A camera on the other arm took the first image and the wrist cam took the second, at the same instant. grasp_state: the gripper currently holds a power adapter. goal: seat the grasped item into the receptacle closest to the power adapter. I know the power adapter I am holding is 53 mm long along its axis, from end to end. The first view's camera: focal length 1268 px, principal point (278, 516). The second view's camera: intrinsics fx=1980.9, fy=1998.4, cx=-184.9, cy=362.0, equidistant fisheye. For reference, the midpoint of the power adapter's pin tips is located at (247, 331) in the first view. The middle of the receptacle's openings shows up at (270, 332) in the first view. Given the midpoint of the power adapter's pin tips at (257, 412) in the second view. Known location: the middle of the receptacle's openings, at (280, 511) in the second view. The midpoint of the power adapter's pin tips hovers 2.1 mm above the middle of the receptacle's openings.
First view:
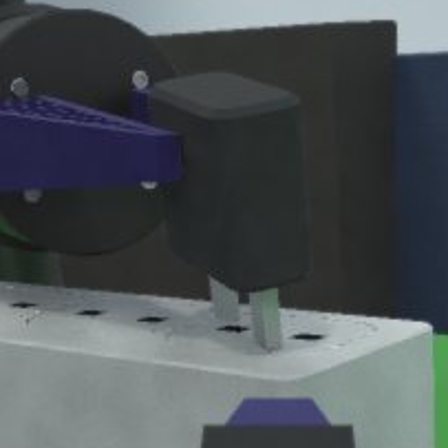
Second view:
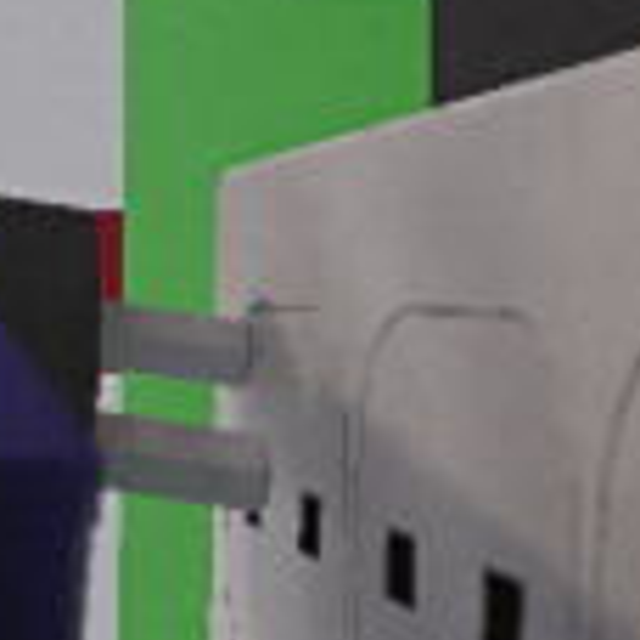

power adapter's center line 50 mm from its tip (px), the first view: (221, 104)
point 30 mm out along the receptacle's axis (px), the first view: (262, 200)
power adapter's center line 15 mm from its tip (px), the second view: (94, 386)
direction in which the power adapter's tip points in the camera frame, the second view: [0.99, 0.15, -0.06]
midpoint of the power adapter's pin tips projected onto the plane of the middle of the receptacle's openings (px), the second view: (280, 412)
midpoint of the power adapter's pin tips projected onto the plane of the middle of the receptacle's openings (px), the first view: (247, 340)

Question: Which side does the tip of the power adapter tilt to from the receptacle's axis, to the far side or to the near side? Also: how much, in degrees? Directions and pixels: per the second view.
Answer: near side, 3°

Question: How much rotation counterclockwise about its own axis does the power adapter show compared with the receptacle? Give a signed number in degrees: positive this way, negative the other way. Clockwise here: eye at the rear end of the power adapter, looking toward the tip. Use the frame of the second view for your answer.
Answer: -26

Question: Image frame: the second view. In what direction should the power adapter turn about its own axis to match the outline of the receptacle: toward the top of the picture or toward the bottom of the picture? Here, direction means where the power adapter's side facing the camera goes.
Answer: up

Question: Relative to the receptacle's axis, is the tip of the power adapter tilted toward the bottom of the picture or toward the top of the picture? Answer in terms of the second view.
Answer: down

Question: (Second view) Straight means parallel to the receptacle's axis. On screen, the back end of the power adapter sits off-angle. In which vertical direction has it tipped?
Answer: Up

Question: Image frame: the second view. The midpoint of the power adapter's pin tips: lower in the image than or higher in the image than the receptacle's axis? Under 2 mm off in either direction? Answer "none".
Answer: higher

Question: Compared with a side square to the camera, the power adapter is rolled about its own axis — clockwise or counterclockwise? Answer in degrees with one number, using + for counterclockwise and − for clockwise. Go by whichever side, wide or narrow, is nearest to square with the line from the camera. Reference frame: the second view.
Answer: -28
